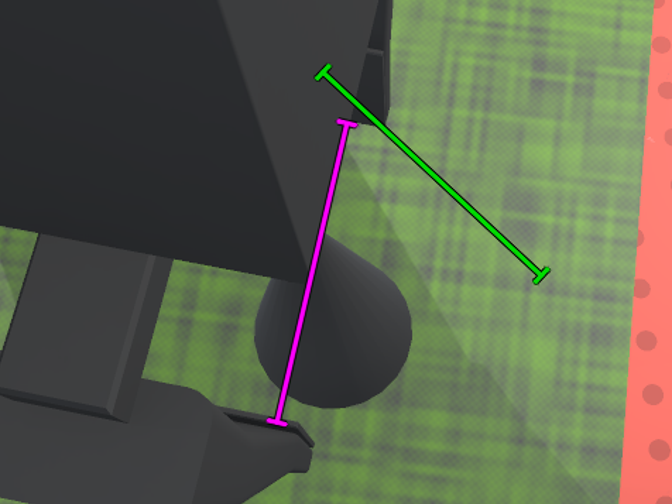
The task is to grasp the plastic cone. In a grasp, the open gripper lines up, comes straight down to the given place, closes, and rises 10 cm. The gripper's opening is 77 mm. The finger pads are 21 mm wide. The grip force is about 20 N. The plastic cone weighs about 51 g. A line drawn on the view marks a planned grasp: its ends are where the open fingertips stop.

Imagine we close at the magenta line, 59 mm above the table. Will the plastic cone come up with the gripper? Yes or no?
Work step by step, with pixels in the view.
Open fingertips: (276, 422) and (347, 123)
Way in: clear.
The fingers overlap it by 23 mm from their tips.
Width at the pads: 17 mm
Once gripped, the pads press on it about 15° from head-on.
Weight: about 51 g
Center of mass: (326, 309), 0 mm horizontally from the middle of where it's gripped
The pads can hold that.
Answer: Yes
